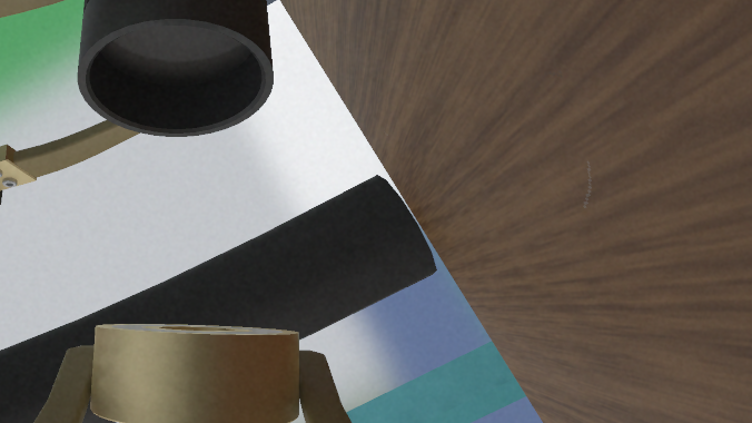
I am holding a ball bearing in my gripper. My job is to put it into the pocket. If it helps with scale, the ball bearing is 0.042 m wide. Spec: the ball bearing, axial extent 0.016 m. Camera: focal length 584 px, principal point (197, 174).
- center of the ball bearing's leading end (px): (197, 328)
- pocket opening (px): (176, 86)
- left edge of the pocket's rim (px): (90, 87)
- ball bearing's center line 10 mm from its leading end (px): (195, 378)
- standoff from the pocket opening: 59 mm
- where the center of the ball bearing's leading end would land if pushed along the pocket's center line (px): (193, 95)
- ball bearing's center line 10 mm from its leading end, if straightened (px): (197, 378)

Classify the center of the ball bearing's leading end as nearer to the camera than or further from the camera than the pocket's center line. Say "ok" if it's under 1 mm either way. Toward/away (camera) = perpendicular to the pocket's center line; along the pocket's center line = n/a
further

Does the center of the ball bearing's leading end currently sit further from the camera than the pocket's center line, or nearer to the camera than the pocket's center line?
further

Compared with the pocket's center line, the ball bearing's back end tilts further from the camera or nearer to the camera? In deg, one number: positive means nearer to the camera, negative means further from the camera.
-15
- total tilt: 15 deg
